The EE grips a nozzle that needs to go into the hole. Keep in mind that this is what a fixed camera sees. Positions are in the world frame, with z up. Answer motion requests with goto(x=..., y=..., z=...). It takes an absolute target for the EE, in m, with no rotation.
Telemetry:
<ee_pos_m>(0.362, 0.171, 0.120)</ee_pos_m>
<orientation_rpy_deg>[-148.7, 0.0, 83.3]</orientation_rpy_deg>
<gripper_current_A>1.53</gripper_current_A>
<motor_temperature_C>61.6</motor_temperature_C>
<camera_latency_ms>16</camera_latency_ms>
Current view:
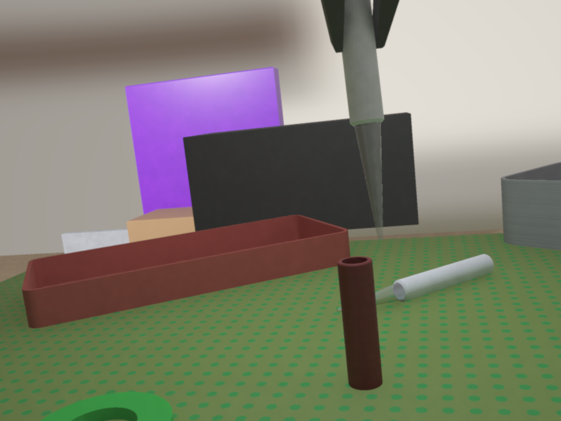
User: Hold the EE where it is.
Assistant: goto(x=0.362, y=0.171, z=0.120)

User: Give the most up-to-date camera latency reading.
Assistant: 16 ms
